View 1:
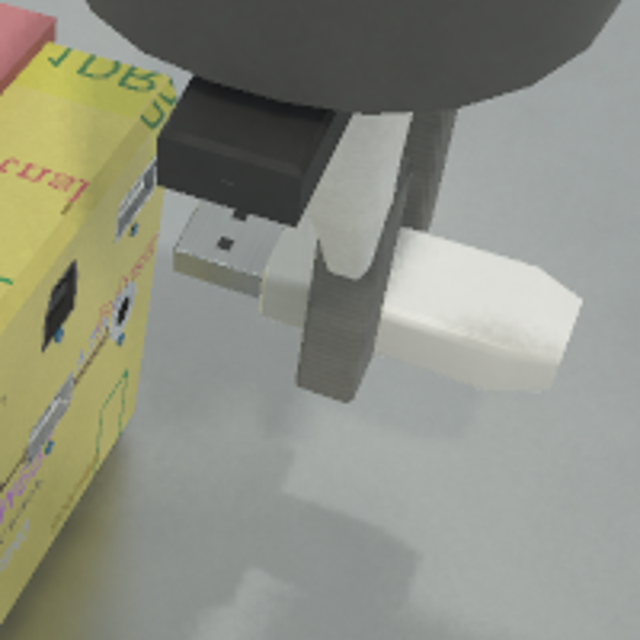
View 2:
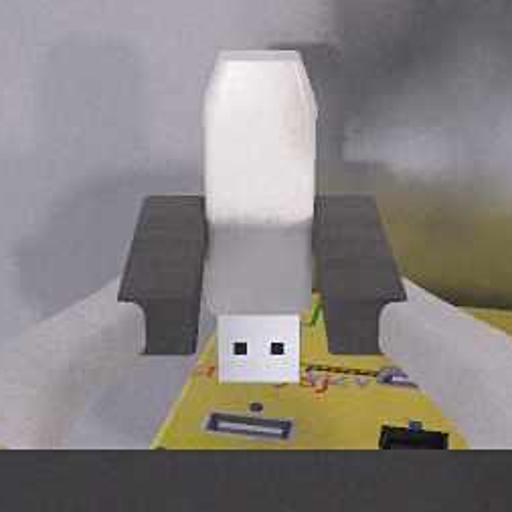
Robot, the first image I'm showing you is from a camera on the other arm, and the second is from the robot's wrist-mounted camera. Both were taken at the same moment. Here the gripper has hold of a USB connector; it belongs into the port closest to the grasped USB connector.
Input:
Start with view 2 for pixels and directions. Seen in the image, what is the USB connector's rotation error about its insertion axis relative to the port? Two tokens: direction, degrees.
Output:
anticlockwise 12.6
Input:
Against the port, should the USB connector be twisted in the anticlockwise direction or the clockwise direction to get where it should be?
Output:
clockwise
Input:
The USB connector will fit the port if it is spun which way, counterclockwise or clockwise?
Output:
clockwise
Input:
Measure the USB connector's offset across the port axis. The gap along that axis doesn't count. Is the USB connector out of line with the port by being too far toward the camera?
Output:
No
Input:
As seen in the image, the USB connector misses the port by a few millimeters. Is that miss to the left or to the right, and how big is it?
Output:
To the right, 1.4 mm
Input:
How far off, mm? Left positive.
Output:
-1.4 mm
